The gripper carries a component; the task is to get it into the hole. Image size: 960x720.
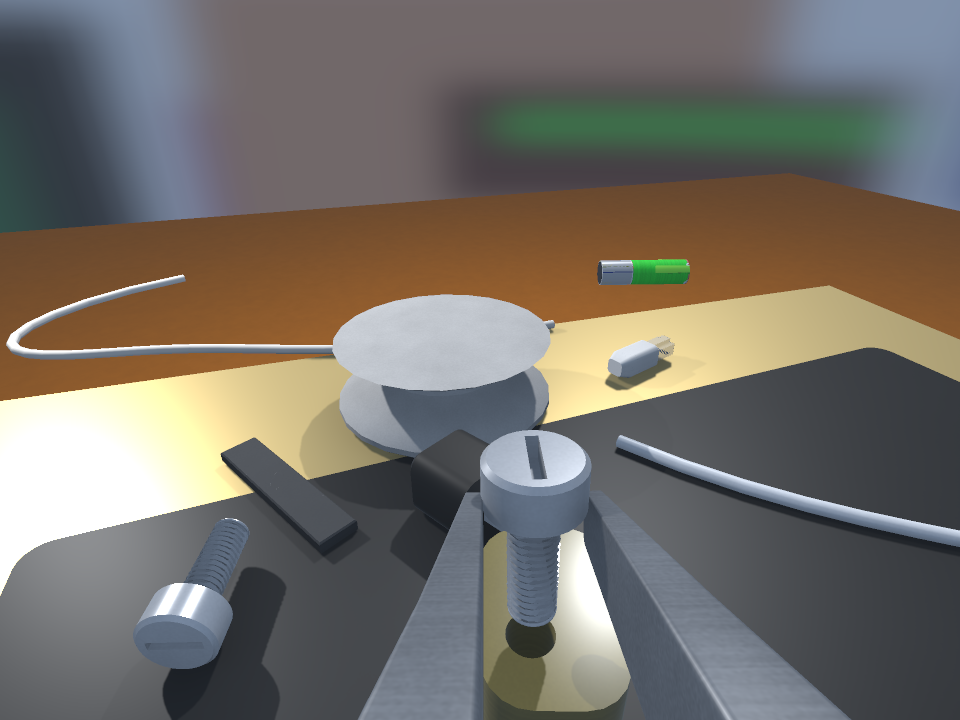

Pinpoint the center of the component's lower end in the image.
(531, 607)

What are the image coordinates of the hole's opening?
(530, 634)

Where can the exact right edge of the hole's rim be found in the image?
(556, 637)

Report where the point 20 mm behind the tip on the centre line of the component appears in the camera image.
(533, 541)

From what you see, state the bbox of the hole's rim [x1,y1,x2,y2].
[505, 612, 556, 658]

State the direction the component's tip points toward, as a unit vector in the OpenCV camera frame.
[0.02, 0.91, 0.41]

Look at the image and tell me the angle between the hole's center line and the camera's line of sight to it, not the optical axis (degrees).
36 degrees

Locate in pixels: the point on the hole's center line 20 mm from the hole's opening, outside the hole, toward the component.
(533, 577)

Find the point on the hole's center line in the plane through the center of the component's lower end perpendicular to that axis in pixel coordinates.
(531, 607)

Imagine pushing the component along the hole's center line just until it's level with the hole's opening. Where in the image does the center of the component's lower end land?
(530, 634)

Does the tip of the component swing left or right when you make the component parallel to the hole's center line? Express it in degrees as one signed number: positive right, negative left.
-1

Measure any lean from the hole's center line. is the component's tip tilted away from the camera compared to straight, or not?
no

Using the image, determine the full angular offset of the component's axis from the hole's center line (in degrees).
4 degrees
